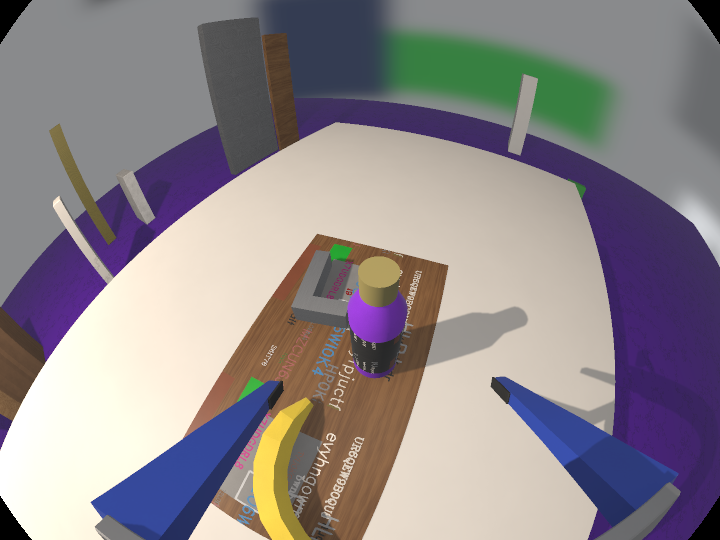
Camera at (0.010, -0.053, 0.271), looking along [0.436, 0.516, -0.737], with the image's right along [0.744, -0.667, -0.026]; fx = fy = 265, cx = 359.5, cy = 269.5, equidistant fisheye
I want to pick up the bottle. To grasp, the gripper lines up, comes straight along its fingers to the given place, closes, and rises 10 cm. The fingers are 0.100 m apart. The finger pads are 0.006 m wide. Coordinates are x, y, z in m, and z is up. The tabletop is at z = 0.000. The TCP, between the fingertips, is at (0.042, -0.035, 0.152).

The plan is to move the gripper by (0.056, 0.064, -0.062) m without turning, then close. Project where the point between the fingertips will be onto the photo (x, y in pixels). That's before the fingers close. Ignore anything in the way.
(377, 310)

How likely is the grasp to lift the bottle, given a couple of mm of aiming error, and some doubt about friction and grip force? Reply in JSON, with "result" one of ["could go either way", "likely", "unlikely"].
{"result": "likely"}
